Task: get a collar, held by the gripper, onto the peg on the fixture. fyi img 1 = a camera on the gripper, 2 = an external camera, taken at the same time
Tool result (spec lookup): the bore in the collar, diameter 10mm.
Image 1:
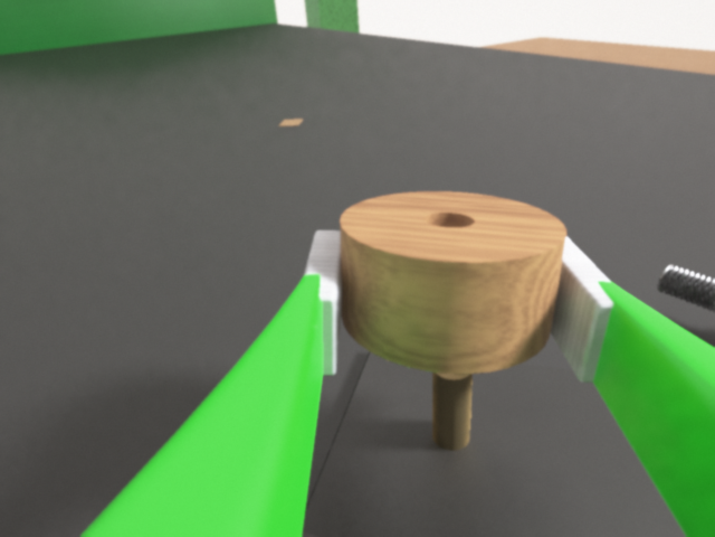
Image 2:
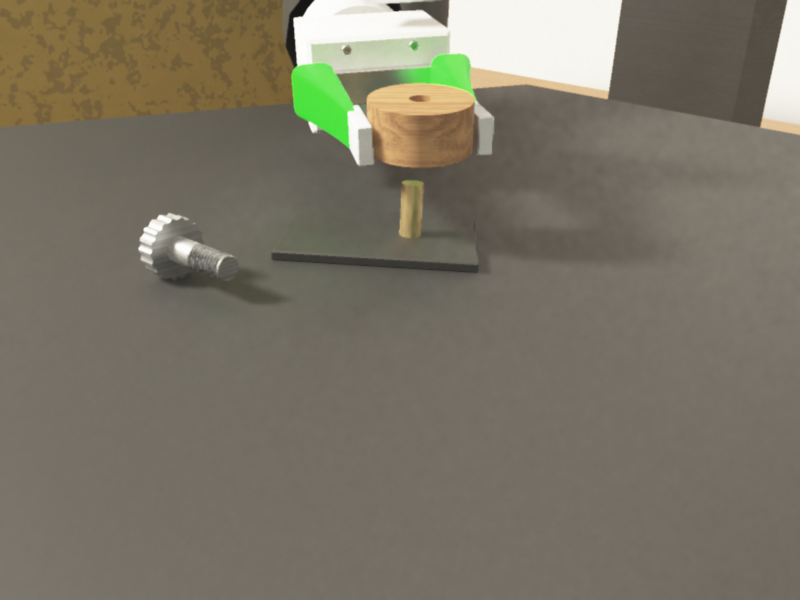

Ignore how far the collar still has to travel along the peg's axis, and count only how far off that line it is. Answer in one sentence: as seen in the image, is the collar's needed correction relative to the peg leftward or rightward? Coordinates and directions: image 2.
Its needed correction is leftward.

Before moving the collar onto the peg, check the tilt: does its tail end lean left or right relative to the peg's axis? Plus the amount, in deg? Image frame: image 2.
Left, 2°

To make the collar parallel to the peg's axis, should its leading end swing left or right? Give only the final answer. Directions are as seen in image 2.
Left

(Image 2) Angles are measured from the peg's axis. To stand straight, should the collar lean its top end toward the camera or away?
away

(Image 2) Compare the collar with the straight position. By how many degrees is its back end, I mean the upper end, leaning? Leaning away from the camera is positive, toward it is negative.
-8°

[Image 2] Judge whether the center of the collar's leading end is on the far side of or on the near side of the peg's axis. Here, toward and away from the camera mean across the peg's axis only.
Far side

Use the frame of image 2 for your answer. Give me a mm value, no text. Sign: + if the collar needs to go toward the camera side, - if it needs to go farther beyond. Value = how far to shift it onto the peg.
0.7
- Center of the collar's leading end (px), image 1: x=442, y=315
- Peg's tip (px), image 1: x=452, y=365
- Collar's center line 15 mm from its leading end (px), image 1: x=447, y=250
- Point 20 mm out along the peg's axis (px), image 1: x=454, y=292
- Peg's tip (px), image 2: x=412, y=183
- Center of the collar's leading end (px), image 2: x=420, y=149
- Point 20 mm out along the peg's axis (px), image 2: x=415, y=136
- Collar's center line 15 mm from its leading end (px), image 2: x=420, y=114
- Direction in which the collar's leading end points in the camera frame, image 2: [0.00, 0.86, 0.51]
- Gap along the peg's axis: 14.5 mm
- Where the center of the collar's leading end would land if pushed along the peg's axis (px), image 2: x=418, y=182
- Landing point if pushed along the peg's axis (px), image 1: x=442, y=366

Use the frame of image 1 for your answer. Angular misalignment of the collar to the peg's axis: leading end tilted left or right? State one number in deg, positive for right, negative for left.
-3
